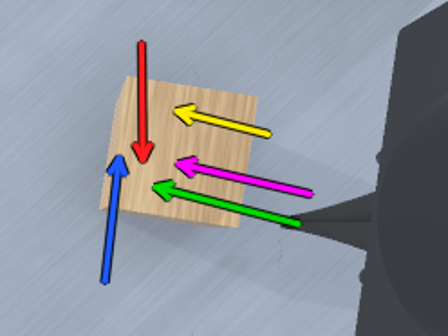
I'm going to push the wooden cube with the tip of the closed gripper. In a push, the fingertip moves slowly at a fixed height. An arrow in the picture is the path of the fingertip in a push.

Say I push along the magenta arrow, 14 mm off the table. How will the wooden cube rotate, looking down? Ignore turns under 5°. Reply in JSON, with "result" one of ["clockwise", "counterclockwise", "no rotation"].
{"result": "no rotation"}
